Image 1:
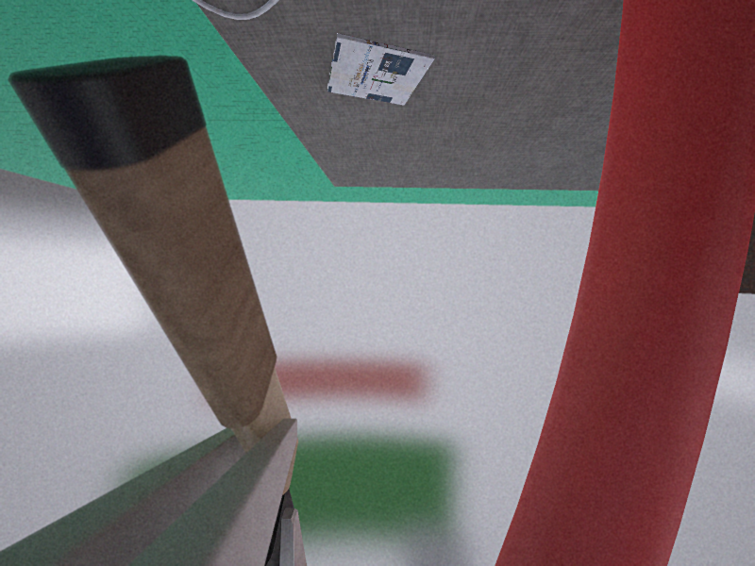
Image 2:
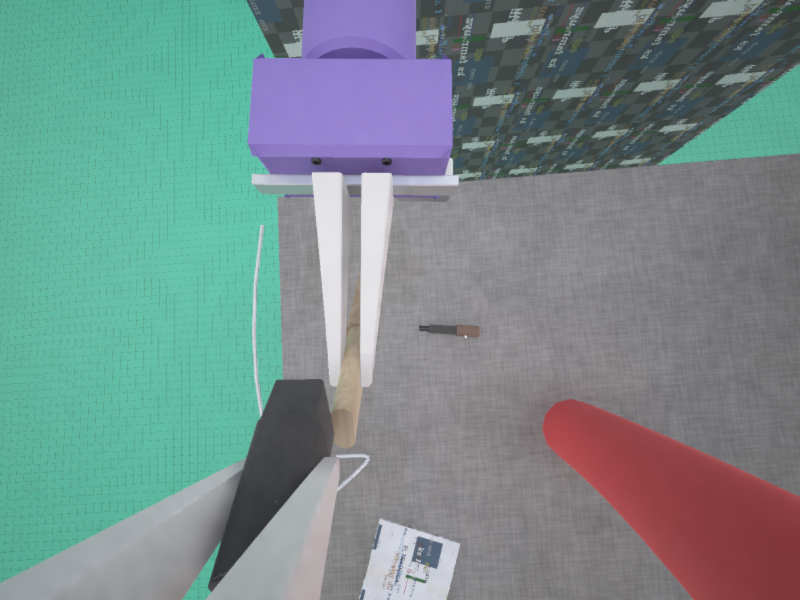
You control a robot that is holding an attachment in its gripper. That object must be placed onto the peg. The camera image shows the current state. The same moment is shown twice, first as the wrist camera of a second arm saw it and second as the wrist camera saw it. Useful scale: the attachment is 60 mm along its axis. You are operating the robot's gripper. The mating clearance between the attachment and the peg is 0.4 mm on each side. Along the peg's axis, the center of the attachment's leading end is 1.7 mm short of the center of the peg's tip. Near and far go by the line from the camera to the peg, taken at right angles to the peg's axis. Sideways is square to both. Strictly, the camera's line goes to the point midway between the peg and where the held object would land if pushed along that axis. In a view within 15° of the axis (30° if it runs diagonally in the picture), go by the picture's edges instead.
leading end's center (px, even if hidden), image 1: [242, 503]
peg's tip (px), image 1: [283, 462]
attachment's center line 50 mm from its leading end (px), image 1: [270, 533]
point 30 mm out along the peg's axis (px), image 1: [294, 488]
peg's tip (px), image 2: [343, 429]
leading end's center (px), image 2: [307, 409]
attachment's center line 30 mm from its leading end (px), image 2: [286, 483]
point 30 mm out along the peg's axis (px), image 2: [330, 500]
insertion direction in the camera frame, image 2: [0.01, -0.52, 0.85]
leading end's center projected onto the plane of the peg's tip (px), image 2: [308, 405]
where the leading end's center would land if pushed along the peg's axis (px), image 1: [241, 501]

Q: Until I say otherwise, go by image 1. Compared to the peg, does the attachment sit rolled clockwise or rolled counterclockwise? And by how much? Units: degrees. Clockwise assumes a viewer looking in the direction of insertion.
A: counterclockwise, 1°

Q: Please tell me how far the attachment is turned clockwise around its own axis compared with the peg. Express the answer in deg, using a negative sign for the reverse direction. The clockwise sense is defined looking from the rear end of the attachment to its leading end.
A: -1

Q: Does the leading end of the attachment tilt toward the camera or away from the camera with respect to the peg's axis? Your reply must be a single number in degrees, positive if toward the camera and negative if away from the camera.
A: 1

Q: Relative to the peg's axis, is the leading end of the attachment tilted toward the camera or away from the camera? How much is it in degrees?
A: toward, 1°

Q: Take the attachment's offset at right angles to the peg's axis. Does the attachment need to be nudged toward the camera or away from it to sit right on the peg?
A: Away from it

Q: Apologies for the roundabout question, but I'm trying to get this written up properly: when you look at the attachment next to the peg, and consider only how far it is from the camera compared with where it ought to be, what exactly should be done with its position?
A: Move it farther from the camera

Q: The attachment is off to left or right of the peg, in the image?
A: Left

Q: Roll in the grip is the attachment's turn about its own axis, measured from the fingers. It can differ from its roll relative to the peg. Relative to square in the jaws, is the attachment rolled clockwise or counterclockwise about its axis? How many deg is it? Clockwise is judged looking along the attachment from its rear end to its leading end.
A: 0°

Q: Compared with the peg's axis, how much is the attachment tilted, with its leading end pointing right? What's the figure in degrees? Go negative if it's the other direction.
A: -2
